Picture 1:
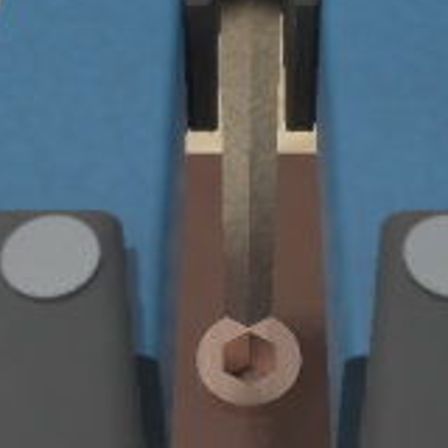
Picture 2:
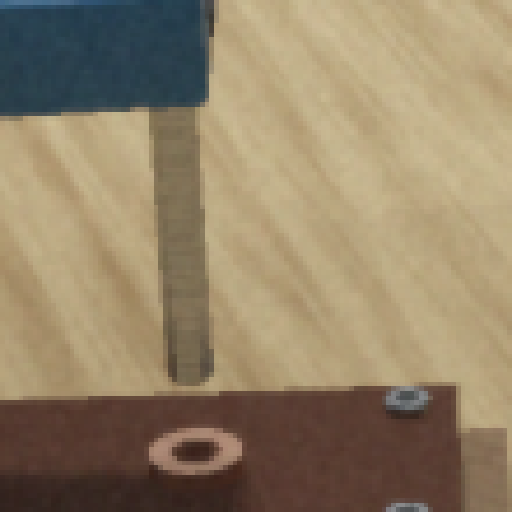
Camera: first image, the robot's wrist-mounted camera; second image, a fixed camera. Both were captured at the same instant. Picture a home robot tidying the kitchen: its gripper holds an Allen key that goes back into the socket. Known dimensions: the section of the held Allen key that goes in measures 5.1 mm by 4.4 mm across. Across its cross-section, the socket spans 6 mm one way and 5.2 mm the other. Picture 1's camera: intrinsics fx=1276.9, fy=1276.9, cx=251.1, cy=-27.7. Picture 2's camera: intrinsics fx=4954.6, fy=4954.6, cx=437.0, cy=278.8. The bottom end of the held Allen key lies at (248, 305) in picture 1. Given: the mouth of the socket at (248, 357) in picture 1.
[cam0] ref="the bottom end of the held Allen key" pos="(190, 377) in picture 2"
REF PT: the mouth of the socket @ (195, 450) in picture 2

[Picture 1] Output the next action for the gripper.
It's lined up and straight, so push it straight in.
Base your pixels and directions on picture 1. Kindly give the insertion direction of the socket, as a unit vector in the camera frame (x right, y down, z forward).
[0.00, 0.75, 0.66]
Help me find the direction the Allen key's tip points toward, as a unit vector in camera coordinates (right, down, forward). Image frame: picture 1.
[-0.01, 0.75, 0.66]
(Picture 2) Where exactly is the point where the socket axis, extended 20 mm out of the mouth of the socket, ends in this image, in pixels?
(184, 284)
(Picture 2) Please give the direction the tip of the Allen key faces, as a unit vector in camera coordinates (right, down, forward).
[0.04, 0.89, 0.45]
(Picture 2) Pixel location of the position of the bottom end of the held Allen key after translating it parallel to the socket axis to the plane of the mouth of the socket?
(195, 450)
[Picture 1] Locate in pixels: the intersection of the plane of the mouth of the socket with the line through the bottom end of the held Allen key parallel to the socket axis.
(248, 357)
